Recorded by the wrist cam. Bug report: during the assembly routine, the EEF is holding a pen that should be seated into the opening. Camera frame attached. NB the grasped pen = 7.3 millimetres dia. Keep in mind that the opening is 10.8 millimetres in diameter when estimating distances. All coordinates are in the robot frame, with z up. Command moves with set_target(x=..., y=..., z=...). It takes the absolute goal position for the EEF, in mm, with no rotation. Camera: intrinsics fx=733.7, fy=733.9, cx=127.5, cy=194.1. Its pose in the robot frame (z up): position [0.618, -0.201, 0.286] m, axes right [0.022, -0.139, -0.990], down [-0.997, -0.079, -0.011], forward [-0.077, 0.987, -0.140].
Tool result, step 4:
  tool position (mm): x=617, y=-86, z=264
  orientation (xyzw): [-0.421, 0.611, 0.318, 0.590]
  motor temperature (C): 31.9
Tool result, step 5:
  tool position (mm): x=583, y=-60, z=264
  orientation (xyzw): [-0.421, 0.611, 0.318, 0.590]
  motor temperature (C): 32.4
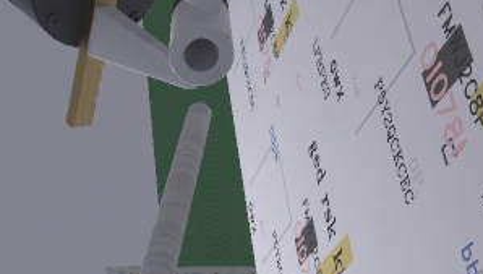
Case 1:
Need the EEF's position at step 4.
x=617, y=-86, z=264
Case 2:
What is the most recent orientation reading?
[-0.421, 0.611, 0.318, 0.590]
